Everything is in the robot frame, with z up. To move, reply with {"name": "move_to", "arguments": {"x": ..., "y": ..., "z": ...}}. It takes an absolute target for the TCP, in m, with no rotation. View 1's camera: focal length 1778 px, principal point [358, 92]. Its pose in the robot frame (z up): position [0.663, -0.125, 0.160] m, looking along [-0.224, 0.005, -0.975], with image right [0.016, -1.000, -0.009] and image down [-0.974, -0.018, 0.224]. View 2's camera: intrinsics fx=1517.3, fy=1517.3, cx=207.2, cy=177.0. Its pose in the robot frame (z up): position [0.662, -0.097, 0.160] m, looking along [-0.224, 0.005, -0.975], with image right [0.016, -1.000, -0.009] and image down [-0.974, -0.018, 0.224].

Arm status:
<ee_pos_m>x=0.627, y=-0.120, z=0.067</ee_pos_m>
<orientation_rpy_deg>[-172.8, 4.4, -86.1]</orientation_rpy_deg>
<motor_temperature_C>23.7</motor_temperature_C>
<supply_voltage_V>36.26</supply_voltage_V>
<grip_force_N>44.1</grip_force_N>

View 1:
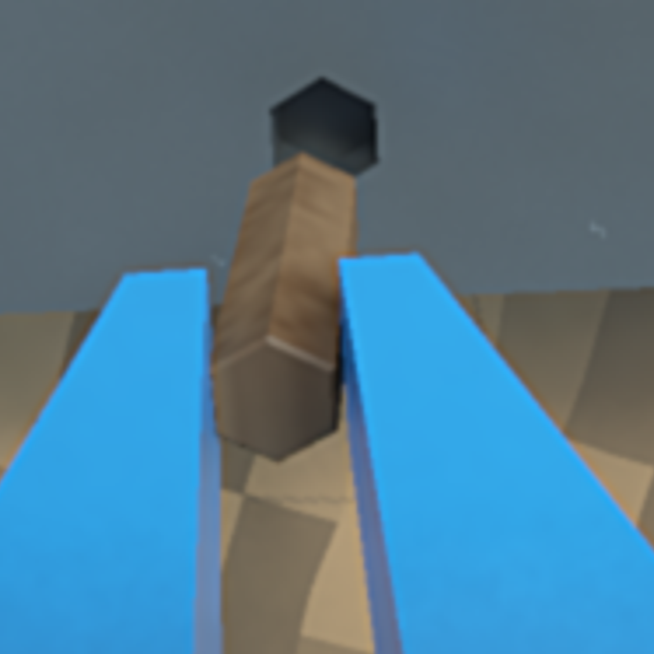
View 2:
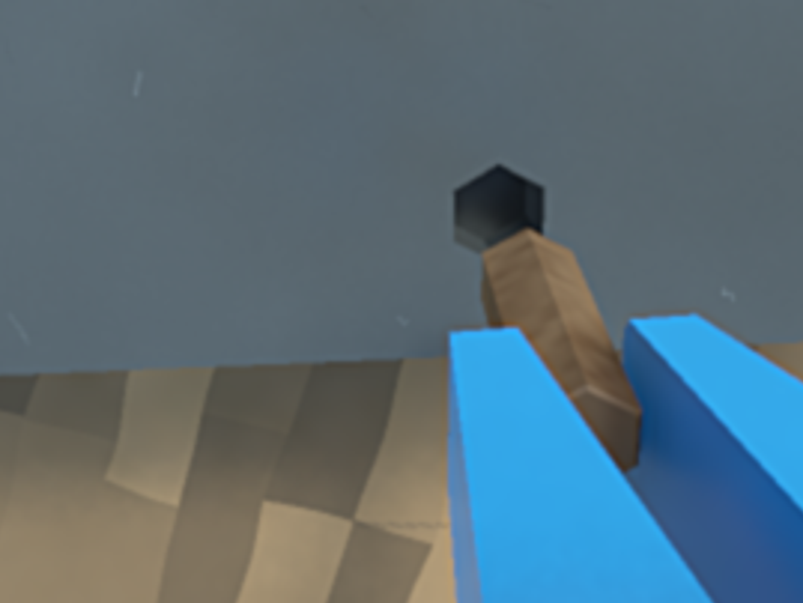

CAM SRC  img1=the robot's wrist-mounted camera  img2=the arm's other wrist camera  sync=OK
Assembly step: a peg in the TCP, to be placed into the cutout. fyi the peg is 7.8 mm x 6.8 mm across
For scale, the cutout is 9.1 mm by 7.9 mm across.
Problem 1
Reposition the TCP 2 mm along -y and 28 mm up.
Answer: {"name": "move_to", "arguments": {"x": 0.627, "y": -0.122, "z": 0.095}}
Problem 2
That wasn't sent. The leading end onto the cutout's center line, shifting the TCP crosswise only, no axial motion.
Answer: {"name": "move_to", "arguments": {"x": 0.628, "y": -0.121, "z": 0.067}}
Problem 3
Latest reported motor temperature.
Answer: 23.7 C
